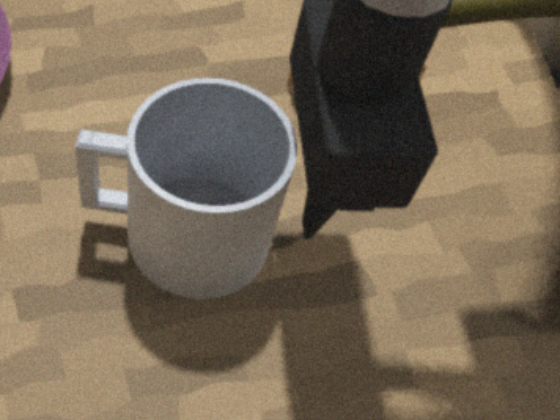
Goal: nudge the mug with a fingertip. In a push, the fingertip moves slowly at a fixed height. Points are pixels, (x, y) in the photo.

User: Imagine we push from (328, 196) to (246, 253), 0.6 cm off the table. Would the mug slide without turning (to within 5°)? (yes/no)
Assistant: no
